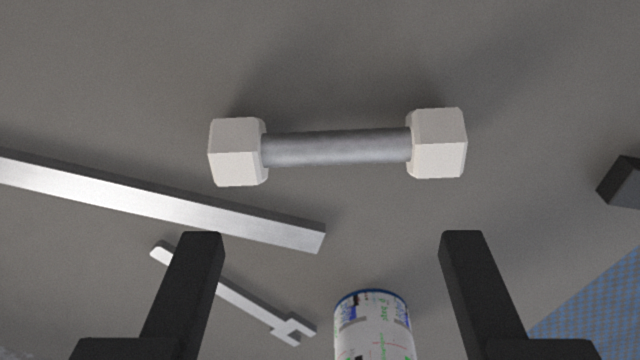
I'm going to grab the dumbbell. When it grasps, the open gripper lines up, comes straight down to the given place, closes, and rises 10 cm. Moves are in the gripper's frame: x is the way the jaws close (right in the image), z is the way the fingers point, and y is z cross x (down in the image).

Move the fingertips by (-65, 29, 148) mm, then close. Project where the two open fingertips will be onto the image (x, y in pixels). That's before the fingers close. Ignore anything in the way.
(178, 117) and (282, 116)

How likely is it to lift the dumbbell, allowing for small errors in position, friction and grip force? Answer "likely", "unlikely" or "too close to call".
unlikely
